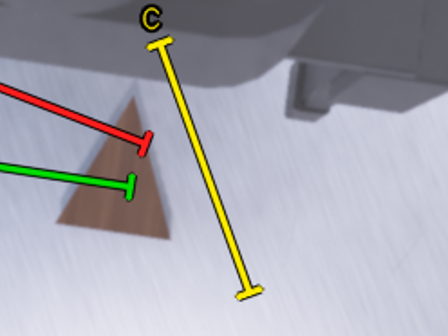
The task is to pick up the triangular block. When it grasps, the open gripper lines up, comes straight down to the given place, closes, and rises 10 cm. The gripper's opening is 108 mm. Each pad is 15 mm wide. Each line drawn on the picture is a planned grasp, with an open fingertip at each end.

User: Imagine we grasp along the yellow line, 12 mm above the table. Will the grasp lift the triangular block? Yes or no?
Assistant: No
